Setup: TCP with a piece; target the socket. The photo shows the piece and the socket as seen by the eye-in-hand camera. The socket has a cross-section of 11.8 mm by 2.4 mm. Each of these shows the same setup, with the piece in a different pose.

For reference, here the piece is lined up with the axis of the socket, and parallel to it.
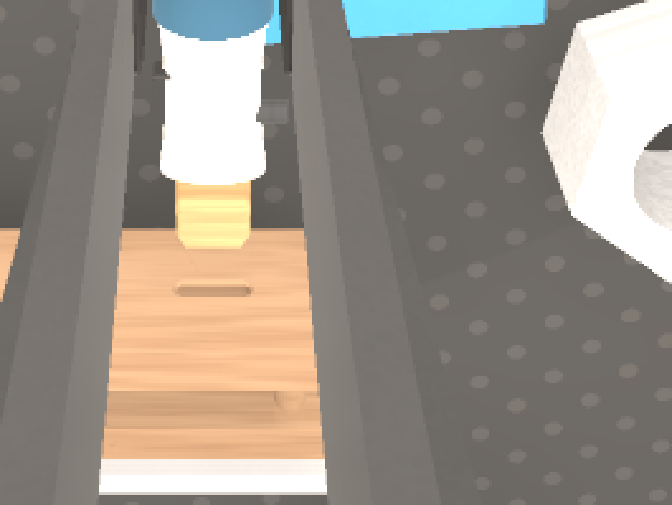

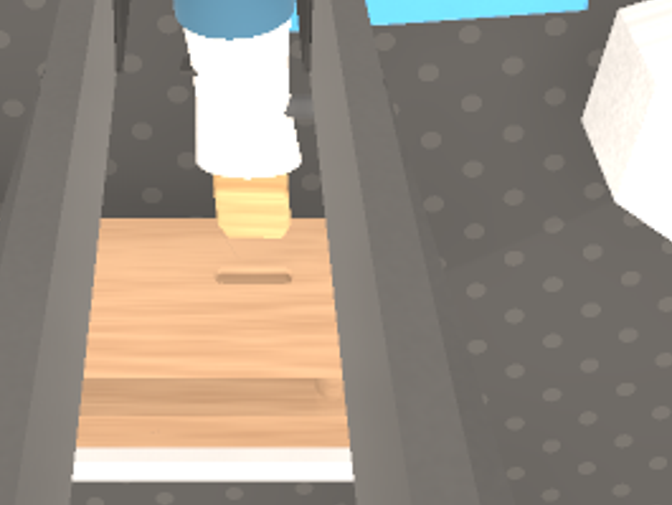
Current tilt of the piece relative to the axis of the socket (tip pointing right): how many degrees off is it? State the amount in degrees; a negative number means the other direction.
5
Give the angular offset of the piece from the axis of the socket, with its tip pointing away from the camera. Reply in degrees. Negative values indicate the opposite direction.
2
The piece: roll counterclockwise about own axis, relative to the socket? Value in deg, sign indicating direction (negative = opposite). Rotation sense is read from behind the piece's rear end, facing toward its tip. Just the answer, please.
-7
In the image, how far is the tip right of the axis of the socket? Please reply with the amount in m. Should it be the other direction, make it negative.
0.0000
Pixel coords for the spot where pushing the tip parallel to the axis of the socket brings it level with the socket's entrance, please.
[254, 267]

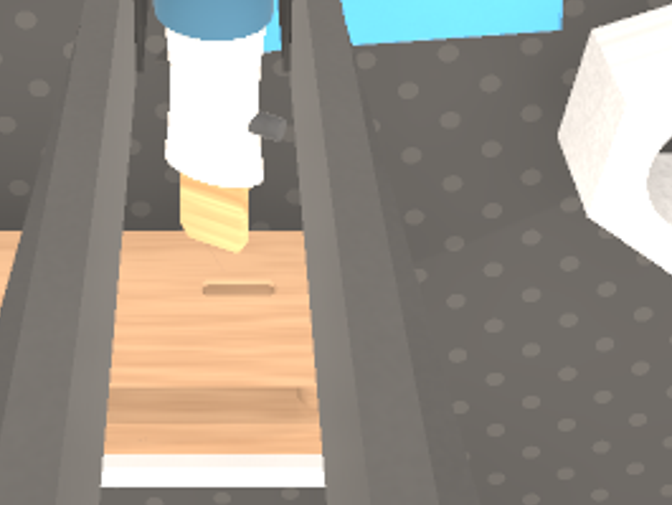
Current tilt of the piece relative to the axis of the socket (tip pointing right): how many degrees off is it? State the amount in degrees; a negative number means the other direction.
0
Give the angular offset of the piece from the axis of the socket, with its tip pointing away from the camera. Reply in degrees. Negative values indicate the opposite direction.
1
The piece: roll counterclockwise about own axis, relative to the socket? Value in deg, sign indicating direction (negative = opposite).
-25
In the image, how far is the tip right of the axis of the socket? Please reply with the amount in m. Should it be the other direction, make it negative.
-0.0039
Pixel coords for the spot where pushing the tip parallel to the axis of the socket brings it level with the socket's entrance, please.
[214, 305]

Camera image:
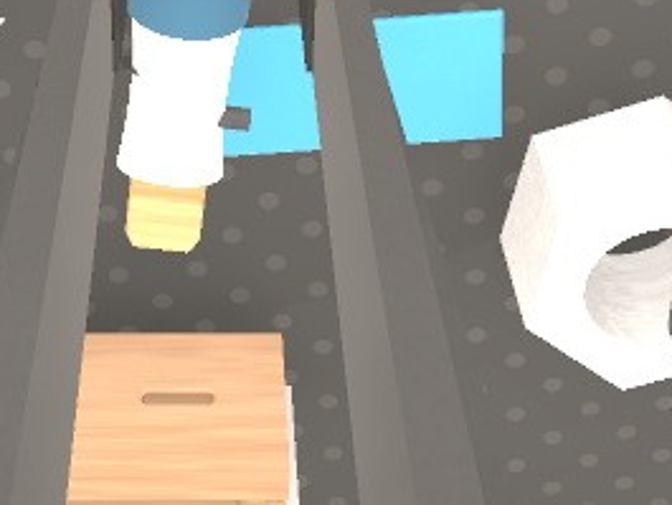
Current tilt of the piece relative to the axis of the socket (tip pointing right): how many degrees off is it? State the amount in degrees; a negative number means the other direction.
-6
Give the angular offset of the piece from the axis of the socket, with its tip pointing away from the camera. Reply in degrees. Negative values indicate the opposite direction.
0
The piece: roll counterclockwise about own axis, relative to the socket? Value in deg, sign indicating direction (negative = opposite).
-2
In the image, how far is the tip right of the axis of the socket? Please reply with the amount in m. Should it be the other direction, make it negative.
-0.0021
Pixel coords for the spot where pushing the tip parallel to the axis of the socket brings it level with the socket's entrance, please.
[164, 384]

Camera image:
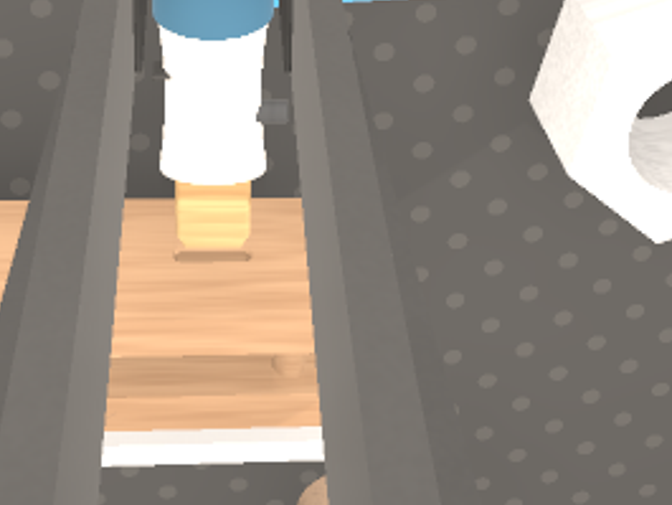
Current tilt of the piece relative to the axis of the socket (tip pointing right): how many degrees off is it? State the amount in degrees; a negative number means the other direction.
3
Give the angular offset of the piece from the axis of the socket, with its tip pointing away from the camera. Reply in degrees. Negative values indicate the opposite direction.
2
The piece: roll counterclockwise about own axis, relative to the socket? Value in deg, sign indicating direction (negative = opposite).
-5
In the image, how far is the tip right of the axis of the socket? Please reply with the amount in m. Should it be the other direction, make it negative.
0.0000
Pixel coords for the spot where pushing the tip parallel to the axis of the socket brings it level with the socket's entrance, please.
[212, 254]

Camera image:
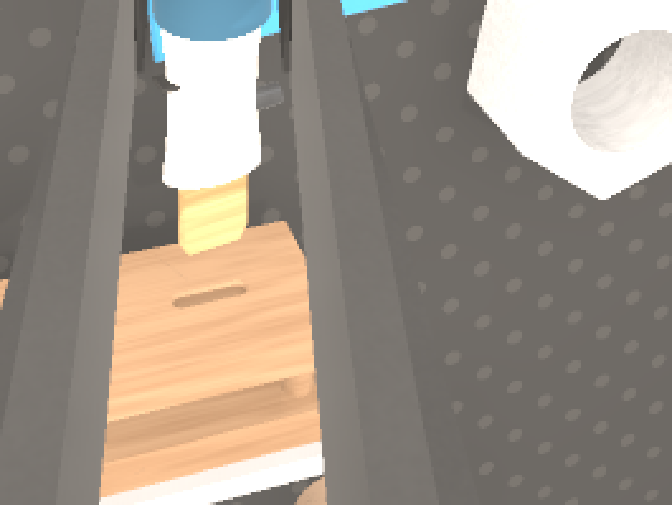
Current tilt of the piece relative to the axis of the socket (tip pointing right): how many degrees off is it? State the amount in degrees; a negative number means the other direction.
0
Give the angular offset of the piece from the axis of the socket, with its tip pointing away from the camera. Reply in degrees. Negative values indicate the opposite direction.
3
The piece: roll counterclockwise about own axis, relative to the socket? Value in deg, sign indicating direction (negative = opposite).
8
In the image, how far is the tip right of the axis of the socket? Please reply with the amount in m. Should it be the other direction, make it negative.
0.0006
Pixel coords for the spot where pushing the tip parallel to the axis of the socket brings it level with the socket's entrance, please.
[213, 301]

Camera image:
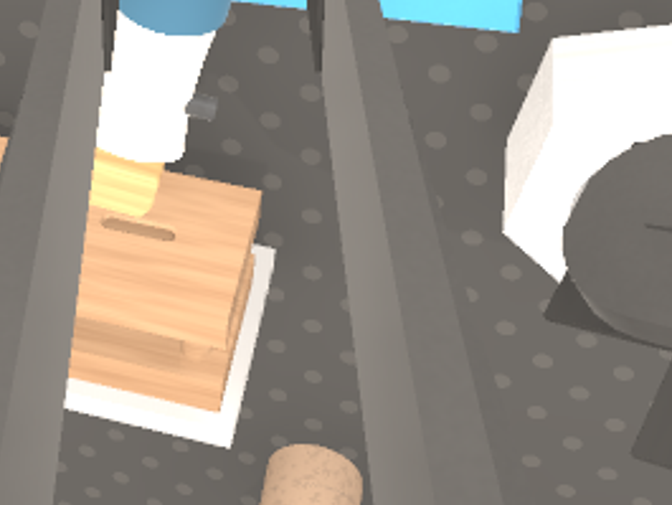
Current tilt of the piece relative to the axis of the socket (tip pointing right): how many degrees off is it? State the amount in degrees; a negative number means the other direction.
-9
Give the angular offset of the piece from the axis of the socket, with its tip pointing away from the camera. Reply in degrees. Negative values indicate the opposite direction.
2
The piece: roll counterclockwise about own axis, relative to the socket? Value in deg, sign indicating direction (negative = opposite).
4
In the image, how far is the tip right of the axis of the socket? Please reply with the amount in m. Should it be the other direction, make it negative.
-0.0039
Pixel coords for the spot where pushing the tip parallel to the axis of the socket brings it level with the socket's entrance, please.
[114, 222]
